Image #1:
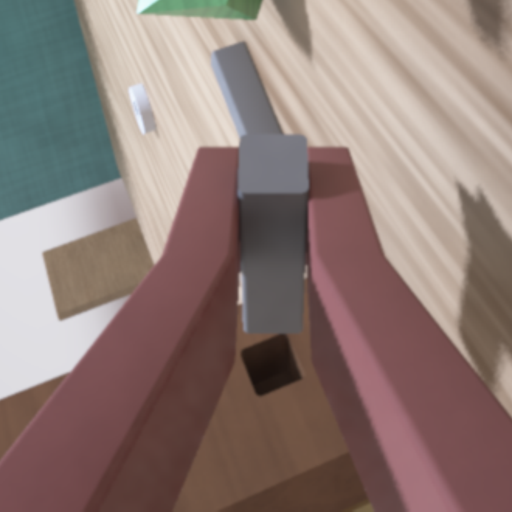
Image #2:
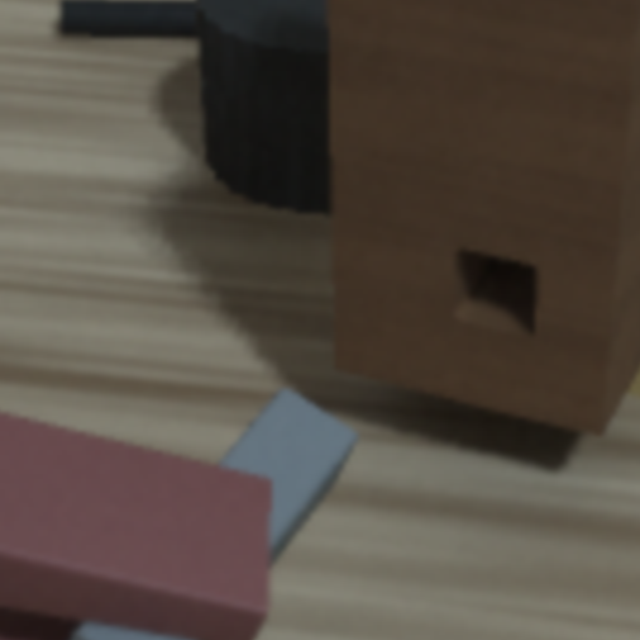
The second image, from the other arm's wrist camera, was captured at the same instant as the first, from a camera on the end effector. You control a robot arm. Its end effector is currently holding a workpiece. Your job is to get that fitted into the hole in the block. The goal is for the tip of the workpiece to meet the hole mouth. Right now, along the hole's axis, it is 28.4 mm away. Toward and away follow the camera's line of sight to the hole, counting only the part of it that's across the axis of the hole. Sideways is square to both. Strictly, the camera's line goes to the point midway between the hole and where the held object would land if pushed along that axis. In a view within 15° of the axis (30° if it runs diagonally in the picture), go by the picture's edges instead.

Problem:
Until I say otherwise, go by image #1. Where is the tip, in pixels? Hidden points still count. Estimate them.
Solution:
[273, 305]
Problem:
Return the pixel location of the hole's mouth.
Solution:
[272, 363]
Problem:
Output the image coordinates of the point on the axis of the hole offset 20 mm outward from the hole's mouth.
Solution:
[264, 295]
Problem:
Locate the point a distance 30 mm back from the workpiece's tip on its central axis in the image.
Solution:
[273, 176]
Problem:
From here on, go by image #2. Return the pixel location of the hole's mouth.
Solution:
[494, 292]
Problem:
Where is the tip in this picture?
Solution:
[307, 438]
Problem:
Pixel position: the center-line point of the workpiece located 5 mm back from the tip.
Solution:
[279, 472]
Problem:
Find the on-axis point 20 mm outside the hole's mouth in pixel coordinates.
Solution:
[414, 409]
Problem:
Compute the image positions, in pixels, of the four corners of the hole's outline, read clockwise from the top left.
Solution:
[455, 247], [538, 265], [534, 338], [453, 318]
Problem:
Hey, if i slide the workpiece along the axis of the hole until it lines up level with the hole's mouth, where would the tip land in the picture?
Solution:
[430, 270]
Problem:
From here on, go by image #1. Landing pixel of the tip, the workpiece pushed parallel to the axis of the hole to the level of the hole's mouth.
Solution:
[282, 404]
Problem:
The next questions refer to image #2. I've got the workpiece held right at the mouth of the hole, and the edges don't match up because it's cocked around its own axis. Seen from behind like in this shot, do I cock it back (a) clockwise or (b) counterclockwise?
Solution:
b
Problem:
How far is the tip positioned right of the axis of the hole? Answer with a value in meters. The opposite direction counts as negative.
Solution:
-0.0062
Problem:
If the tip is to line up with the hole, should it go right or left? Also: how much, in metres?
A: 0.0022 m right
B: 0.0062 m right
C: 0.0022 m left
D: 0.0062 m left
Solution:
B
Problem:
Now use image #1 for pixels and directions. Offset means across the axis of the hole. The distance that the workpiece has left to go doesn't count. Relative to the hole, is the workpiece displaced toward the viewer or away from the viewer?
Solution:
Toward the viewer
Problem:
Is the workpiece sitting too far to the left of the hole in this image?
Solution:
No
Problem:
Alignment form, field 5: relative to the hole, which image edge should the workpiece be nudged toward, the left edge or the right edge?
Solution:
Left edge
